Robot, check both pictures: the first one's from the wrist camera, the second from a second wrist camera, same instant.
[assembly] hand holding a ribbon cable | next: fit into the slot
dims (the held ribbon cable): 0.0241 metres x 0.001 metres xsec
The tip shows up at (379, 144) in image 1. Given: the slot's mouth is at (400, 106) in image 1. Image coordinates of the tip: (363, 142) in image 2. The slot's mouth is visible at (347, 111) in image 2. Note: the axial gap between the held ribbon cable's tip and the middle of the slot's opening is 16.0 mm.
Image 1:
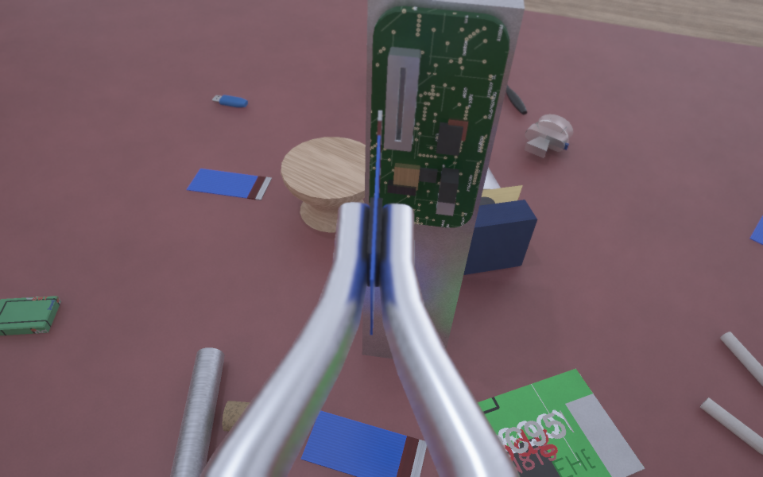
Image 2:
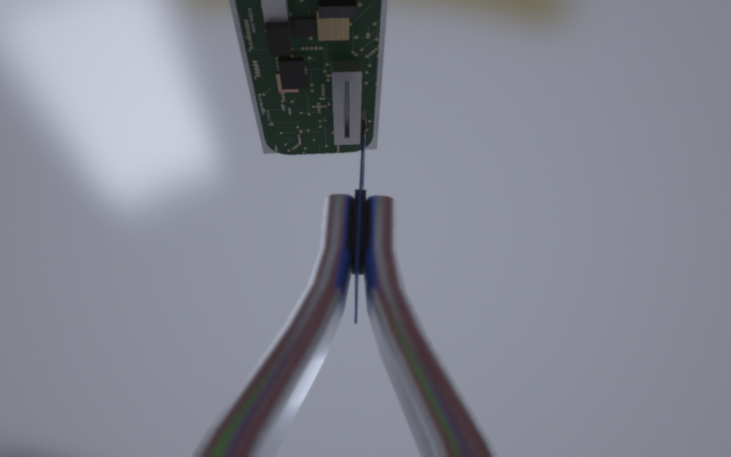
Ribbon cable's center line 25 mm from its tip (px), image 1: (376, 211)
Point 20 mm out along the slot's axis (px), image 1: (392, 145)
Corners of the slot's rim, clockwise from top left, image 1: (400, 68), (405, 68), (400, 140), (395, 140)
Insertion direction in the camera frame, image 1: [0.13, -0.70, 0.70]
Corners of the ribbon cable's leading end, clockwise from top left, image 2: (362, 110), (366, 110), (364, 170), (361, 170)
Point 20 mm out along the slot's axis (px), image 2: (350, 160)
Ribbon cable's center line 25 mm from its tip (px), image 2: (360, 206)
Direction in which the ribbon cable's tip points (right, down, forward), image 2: [0.03, -0.79, 0.62]
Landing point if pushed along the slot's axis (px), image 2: (359, 103)
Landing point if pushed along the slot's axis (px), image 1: (386, 114)

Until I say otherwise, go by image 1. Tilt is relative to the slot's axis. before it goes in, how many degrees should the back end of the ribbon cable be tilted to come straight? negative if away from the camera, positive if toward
+5°

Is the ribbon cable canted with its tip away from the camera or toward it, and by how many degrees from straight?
Tip toward the camera, 5°

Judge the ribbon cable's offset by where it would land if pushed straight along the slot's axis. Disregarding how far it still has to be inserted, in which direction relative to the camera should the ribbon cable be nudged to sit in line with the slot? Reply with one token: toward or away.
toward

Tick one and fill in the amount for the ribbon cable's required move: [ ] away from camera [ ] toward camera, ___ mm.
Toward camera, 3.7 mm

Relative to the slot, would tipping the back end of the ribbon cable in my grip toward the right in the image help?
No

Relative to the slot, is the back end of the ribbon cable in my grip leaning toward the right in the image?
Yes
